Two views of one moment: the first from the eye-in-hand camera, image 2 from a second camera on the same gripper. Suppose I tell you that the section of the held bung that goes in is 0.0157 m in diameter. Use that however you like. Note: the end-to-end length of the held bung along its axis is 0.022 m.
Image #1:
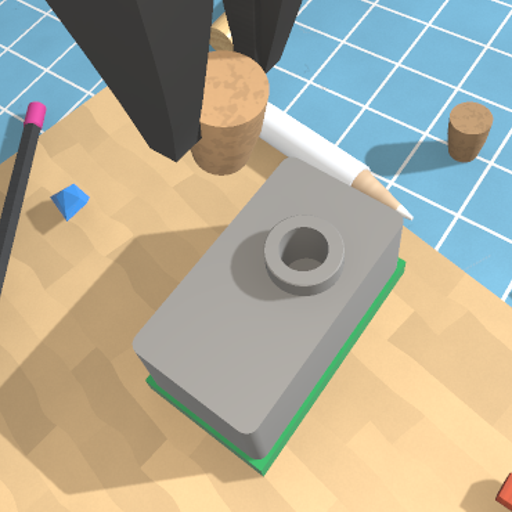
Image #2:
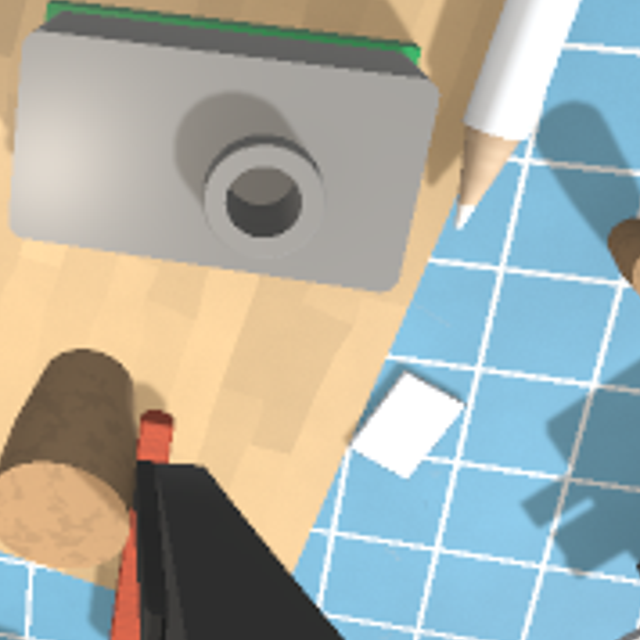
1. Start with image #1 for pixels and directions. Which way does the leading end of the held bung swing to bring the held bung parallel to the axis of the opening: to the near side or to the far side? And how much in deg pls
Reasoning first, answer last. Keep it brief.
Leading end at [221, 149]
20 mm back along its center line: [223, 94]
If it were straight, that would be at [206, 85]
The difference has a component of 10.4 px to the near side
At about 4.1 px/mm, that's 10.4 / 4.1 = 2.5 mm
Its back end leans asin(2.5 / 20) = 7° that way, so its leading end points to the far side
Final answer: 7° to the near side

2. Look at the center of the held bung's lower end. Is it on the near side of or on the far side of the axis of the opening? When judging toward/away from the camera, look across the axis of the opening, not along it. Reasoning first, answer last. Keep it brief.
Image #1: leading end at [221, 149], opening at [303, 248]
Image #2: leading end at [87, 385], opening at [263, 202]
Let g be the gap along the axis, d the offset away from image #1's camera, and s the offset to the right in image #1
s ≈ -16.7 mm
In image #1 it looks 21.8 mm out along the axis: 0.47 g + 0.88 d + 0.07 s = 21.8
In image #2 it looks 22.3 mm out along the axis: 0.32 g - 0.47 d + 0.82 s = 22.3
Solving: g = 84.5 mm, d = -19.0 mm
Final answer: Near side

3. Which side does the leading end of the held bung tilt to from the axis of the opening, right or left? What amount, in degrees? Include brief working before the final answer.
Leading end at [221, 149]
20 mm back along its center line: [223, 94]
If it were straight, that would be at [206, 85]
The difference has a component of 15.5 px right
At about 5.44 px/mm, that's 15.5 / 5.44 = 2.8 mm
Its back end leans asin(2.8 / 20) = 8° that way, so its leading end points left
Final answer: 8° left

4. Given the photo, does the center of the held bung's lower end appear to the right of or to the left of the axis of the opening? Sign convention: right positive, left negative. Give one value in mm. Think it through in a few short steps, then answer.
Leading end at [221, 149], opening at [303, 248]
Gap along the axis ≈ 84.1 mm
Pushed straight in, it lands at [259, 311]
Its miss has a component of 53.3 px left
Scale that way ≈ 3.19 px/mm
Offset = 53.3 / 3.19 = 16.7 mm
Final answer: -16.7
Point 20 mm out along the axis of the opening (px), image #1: [300, 217]
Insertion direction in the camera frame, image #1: [0.12, 0.55, 0.83]
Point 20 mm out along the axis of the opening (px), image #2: [266, 236]
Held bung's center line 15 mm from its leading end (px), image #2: [67, 469]
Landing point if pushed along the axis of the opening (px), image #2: [145, 189]

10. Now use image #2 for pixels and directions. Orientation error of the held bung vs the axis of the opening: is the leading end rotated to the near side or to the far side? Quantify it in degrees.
11° to the near side

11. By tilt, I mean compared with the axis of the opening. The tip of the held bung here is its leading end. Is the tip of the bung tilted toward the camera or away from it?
toward
